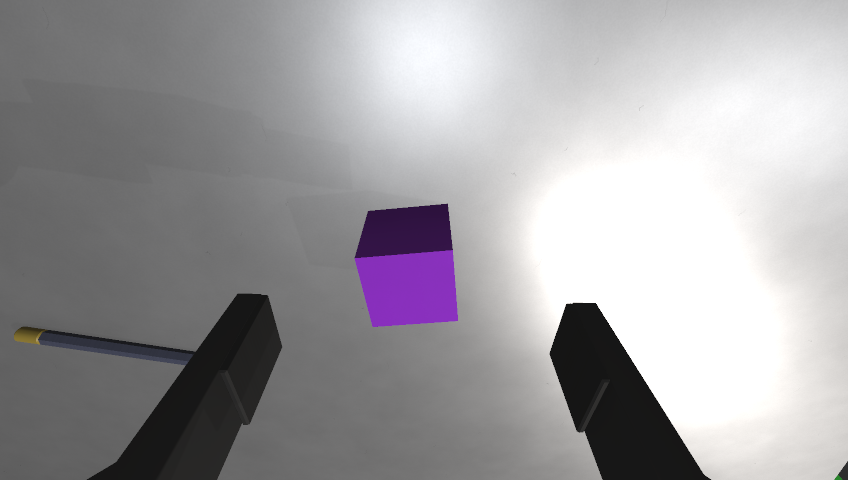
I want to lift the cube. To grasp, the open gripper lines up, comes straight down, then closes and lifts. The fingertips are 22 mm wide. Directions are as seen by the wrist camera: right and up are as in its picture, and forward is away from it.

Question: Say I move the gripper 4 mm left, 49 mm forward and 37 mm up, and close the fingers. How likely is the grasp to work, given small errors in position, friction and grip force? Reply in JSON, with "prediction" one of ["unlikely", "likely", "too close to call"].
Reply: {"prediction": "unlikely"}

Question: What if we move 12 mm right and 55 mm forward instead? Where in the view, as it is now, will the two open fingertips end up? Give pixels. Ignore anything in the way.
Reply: (352, 294) and (538, 299)
